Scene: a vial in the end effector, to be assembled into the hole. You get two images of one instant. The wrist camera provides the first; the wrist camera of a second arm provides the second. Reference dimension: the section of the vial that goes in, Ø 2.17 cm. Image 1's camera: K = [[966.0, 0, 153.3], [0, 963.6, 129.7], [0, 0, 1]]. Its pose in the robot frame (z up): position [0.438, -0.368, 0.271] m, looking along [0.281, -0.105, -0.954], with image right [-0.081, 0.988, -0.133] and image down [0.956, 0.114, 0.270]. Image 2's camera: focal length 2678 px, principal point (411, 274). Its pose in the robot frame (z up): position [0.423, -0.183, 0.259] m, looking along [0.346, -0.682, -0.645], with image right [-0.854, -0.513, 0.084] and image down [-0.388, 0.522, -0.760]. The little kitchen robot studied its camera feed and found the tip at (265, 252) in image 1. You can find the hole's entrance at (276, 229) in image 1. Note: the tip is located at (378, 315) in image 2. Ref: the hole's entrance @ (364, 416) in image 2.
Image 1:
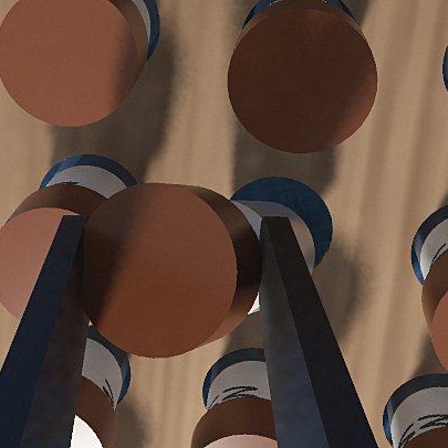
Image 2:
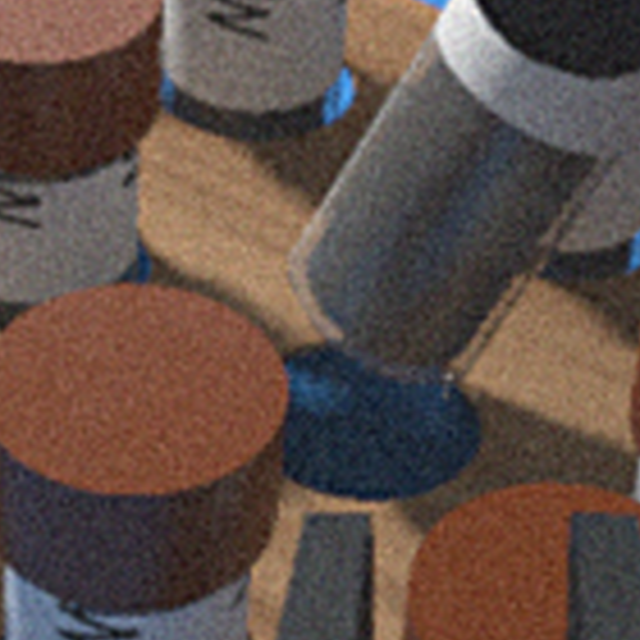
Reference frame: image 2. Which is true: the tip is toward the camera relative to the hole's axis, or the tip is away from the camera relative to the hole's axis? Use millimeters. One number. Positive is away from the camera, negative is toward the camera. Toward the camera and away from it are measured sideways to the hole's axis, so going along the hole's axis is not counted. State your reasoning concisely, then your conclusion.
Image 2: tip at (378, 315), hole at (364, 416)
Image 1: tip at (265, 252), hole at (276, 229)
Let g be the gap along the axis, d the offset away from image 2's camera, and s the offset to the right in image 2
s ≈ 0.4 mm
In image 2 it looks 10.4 mm out along the axis: 0.73 g + 0.69 d = 10.4
In image 1 it looks -2.1 mm across the axis (right is positive): -0.92 d - 0.39 s = -2.1
Solving: g = 12.2 mm, d = 2.1 mm
Final answer: 2.1
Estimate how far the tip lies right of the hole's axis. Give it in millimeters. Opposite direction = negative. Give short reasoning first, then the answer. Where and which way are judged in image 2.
Tip at (378, 315), hole at (364, 416)
Gap along the axis ≈ 12.2 mm
Pushed straight in, it lands at (369, 403)
Its miss has a component of 3.8 px right
Scale that way ≈ 9.62 px/mm
Offset = 3.8 / 9.62 = 0.4 mm
Final answer: 0.4
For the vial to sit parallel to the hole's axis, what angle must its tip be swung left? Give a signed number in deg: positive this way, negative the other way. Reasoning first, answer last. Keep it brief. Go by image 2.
Tip at (378, 315)
30 mm back along its center line: (527, 92)
If it were straight, that would be at (403, 75)
The difference has a component of 125.8 px right
At about 10.54 px/mm, that's 125.8 / 10.54 = 11.9 mm
Its rear end leans asin(11.9 / 30) = 23° that way, so its tip points left
Final answer: -23
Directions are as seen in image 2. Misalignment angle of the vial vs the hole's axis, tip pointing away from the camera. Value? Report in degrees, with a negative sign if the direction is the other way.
-6
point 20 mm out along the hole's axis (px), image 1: (274, 265)
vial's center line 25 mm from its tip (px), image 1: (230, 257)
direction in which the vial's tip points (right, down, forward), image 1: [0.36, 0.08, 0.93]
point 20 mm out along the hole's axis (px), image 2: (379, 269)
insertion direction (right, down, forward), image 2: [-0.08, 0.76, 0.64]
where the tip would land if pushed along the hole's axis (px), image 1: (266, 231)
